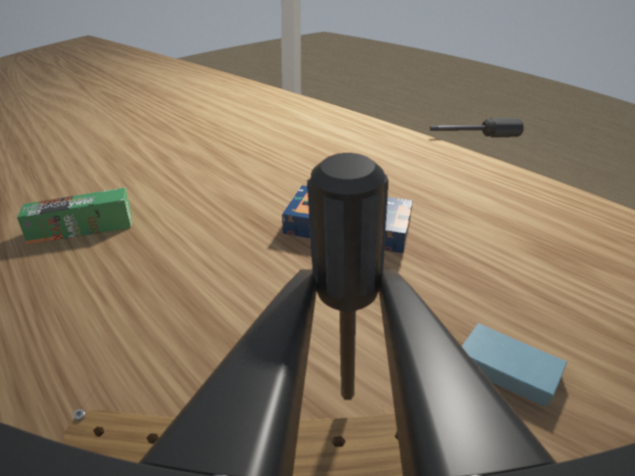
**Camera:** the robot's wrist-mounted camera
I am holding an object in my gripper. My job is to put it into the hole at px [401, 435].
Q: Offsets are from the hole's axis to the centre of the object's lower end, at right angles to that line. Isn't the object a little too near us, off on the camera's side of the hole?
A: No
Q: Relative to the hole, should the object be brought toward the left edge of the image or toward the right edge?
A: It should be brought toward the right edge.
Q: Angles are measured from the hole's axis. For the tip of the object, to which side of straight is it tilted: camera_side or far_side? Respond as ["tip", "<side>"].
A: ["tip", "far_side"]
